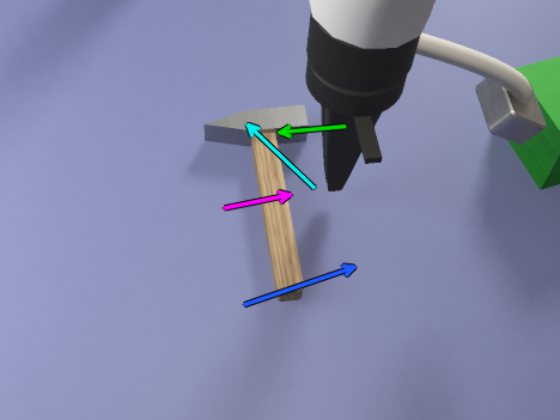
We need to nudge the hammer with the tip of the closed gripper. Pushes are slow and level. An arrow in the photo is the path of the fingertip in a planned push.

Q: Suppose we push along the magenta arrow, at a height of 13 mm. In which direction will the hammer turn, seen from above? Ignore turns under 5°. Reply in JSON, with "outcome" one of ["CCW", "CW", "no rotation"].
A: {"outcome": "CCW"}

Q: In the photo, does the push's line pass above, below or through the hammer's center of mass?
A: Below it

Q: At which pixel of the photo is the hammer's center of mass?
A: (266, 135)

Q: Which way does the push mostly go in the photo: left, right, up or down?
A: right

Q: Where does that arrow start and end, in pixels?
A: From (225, 207) to (289, 194)
